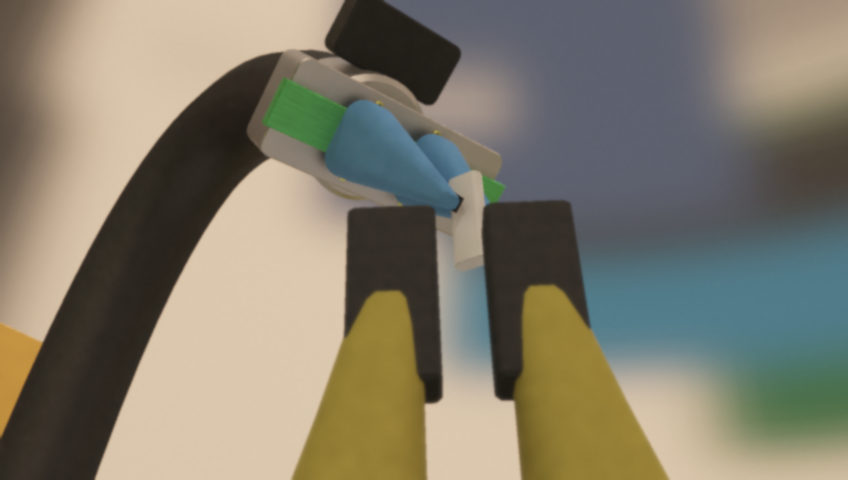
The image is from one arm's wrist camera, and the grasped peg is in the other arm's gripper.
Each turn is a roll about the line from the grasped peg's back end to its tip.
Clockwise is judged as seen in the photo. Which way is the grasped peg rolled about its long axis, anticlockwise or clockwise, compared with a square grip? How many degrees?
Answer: Clockwise, 23.6°

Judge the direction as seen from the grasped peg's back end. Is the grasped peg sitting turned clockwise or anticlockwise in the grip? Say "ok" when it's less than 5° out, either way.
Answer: Anticlockwise

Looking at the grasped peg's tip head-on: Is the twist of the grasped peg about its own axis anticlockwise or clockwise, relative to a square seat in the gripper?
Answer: Clockwise
